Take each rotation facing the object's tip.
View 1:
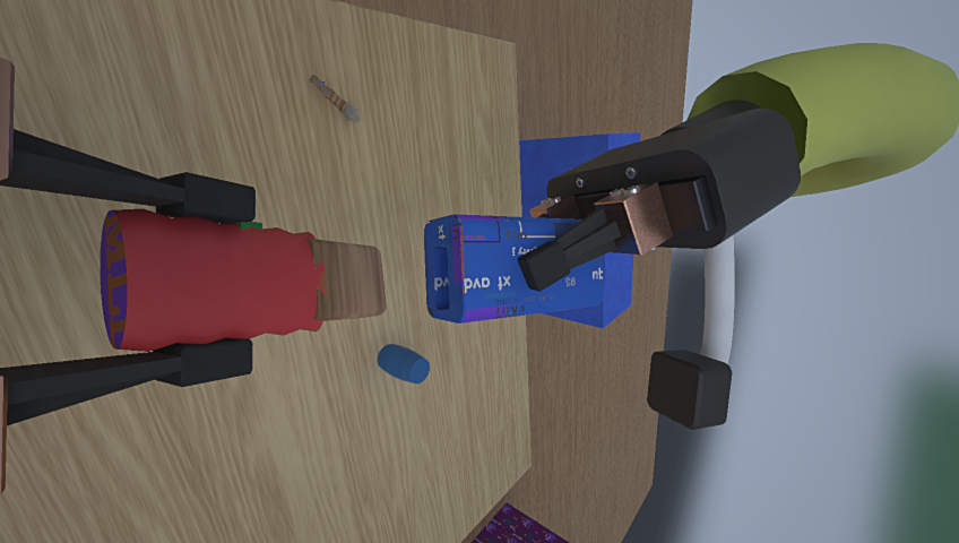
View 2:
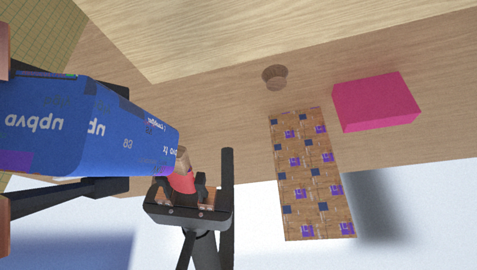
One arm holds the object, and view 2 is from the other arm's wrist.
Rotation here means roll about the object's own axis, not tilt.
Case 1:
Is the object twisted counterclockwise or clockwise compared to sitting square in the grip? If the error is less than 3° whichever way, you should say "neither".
clockwise
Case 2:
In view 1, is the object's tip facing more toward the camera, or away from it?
away
